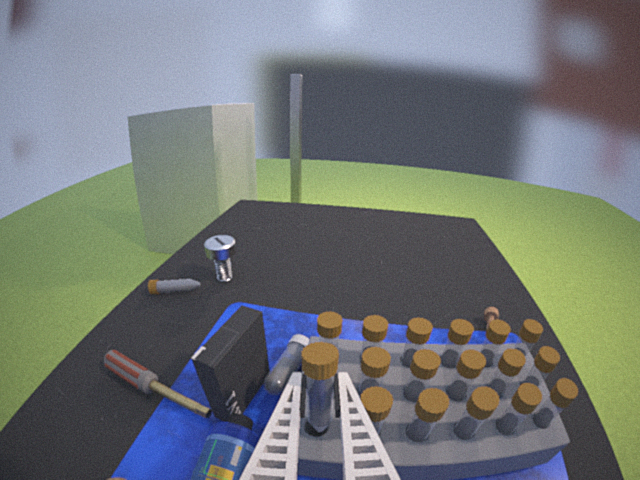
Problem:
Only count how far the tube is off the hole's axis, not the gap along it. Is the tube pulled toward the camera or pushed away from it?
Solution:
pulled
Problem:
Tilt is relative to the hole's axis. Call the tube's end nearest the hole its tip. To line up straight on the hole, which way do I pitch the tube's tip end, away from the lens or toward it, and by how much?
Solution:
Away from the lens, 7°
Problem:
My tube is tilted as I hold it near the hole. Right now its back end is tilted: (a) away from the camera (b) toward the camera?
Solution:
a
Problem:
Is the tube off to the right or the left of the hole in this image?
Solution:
The right
